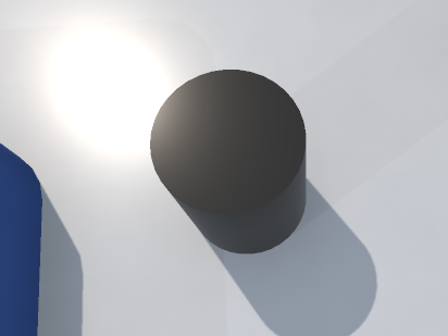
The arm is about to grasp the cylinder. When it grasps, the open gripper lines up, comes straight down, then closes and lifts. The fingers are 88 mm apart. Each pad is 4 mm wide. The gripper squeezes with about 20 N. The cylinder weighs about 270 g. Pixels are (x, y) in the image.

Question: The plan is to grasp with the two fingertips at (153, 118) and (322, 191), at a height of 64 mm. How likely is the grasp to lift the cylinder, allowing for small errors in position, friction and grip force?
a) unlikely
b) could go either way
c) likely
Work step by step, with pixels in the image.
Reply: Way in: clear.
The fingers overlap it by 21 mm from their tips.
Width at the pads: 66 mm
Once gripped, the pads press on it head-on.
Weight: about 270 g
Center of mass: (239, 172), 2 mm horizontally from the middle of where it's gripped
The pads can hold that.
Answer: c
